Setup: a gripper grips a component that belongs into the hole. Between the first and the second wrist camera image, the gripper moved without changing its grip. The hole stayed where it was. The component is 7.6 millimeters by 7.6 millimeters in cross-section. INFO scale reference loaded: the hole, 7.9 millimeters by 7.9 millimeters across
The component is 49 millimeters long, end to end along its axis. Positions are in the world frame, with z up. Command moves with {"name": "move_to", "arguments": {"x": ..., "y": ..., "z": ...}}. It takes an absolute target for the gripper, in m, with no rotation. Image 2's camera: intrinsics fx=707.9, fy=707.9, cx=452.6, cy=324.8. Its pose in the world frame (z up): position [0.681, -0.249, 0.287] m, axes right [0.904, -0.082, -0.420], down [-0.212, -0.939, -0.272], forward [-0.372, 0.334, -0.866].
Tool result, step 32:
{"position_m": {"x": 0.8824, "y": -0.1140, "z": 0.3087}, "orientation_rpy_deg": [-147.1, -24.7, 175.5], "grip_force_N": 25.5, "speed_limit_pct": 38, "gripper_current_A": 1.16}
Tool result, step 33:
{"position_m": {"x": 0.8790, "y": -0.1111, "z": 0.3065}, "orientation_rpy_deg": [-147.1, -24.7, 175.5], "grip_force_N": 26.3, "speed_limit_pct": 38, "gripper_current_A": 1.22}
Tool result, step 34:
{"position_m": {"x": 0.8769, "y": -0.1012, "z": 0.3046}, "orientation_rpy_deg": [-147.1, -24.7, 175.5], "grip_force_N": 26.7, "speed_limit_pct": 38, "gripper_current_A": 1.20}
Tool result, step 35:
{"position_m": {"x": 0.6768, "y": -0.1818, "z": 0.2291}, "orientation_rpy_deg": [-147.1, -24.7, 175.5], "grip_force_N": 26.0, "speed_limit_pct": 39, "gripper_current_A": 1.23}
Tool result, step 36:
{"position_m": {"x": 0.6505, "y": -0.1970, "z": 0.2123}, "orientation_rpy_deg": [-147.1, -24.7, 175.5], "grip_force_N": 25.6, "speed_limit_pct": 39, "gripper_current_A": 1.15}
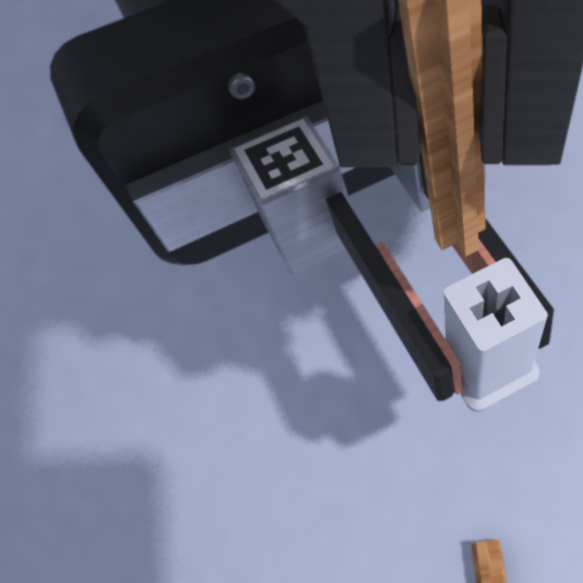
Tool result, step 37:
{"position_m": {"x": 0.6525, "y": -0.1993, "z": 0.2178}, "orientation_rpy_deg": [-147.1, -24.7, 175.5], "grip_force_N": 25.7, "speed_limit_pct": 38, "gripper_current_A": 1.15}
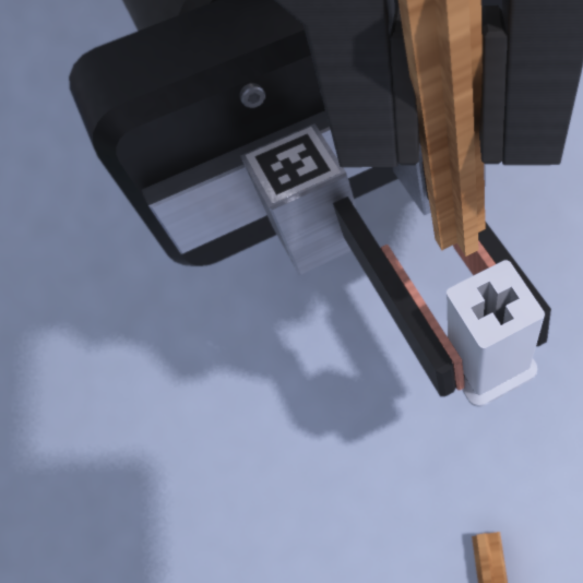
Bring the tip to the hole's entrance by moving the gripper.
{"name": "move_to", "arguments": {"x": 0.6527, "y": -0.2069, "z": 0.2057}}
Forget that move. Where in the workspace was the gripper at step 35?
{"x": 0.6768, "y": -0.1818, "z": 0.2291}
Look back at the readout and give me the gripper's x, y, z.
{"x": 0.6525, "y": -0.1993, "z": 0.2178}
